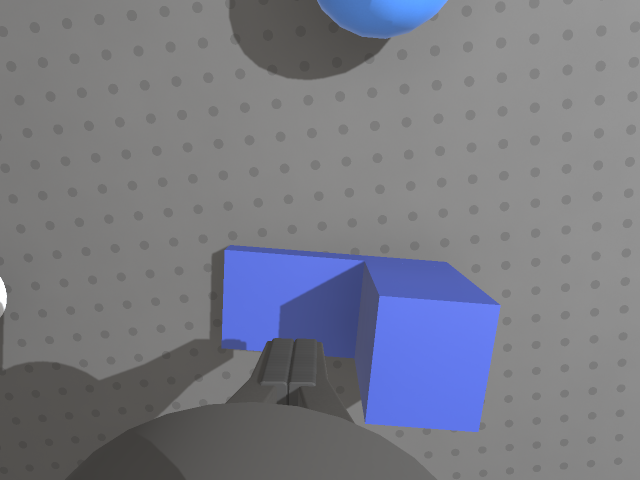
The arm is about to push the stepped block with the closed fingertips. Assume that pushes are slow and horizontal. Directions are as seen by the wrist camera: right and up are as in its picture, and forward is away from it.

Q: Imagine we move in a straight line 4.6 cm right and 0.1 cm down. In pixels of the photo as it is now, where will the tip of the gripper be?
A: [399, 354]

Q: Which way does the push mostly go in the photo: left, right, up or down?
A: right

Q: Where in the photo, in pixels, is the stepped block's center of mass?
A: [382, 323]

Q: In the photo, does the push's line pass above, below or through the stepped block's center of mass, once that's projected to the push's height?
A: Through it

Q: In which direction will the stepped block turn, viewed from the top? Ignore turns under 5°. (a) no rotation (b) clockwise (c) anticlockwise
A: a

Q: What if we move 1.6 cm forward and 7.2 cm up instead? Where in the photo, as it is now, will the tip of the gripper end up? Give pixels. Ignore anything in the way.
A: [296, 191]

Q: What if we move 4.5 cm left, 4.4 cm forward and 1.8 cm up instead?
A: [217, 297]

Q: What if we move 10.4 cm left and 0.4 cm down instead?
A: [56, 362]

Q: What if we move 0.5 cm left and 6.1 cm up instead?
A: [282, 211]
